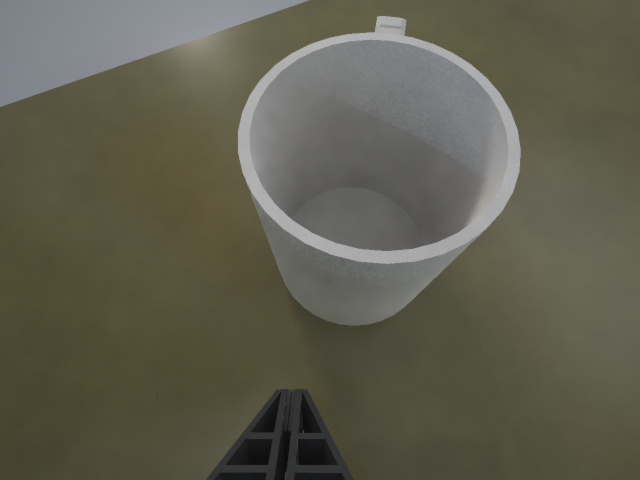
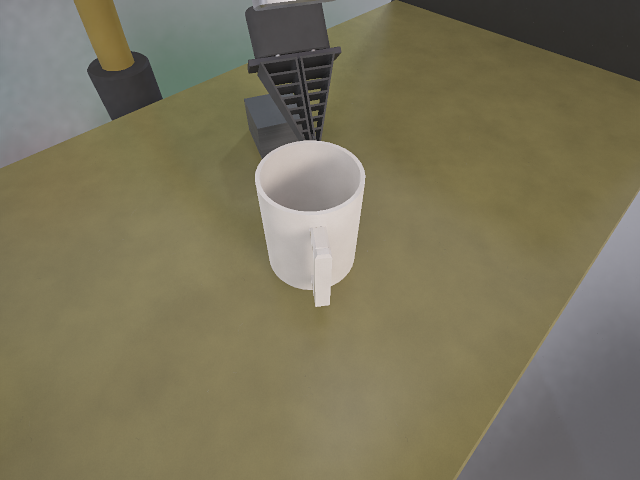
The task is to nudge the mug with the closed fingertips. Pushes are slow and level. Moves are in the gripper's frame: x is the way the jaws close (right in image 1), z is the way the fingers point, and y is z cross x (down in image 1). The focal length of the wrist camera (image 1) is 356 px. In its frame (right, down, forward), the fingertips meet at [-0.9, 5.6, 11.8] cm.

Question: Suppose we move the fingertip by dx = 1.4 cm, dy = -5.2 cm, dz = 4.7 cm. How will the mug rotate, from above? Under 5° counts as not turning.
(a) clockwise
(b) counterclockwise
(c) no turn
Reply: a
